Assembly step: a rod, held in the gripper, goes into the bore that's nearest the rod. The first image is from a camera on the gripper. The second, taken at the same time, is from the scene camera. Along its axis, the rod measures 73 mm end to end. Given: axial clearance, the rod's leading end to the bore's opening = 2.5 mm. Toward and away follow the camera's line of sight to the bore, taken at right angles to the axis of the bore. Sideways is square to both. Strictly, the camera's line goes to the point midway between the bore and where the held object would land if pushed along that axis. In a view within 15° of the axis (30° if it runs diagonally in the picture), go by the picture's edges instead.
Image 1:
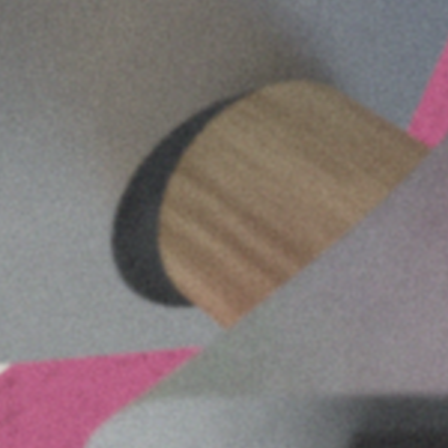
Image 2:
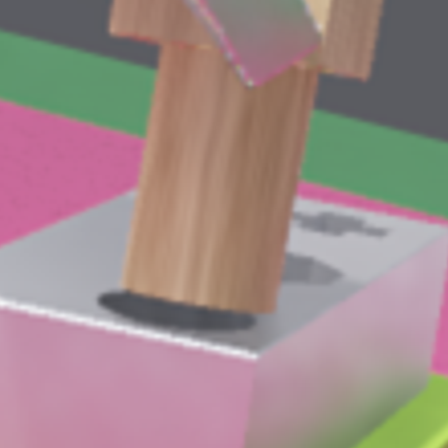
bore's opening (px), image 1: x=234, y=201
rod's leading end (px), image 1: x=273, y=199
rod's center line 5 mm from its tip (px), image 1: x=298, y=217
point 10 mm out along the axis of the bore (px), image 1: x=279, y=250
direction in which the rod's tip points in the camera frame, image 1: [-0.70, -0.39, 0.59]
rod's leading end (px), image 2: x=197, y=299
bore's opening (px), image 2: x=176, y=310
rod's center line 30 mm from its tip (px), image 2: x=225, y=142
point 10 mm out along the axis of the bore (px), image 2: x=183, y=259
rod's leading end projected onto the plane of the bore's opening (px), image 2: x=195, y=311
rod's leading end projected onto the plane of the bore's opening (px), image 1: x=262, y=187
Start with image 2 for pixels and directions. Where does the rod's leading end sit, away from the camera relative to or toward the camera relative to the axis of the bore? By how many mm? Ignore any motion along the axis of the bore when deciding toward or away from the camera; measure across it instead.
away, 1.0 mm
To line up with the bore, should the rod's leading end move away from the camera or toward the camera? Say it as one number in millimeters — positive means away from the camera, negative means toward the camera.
-1.0
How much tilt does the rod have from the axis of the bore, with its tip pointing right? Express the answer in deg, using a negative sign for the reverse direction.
-2
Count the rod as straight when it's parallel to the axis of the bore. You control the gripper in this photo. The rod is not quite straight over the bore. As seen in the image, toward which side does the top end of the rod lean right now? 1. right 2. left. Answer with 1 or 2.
1
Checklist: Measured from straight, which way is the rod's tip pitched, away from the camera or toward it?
The tip is pitched 9° toward the camera.
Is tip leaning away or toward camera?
toward
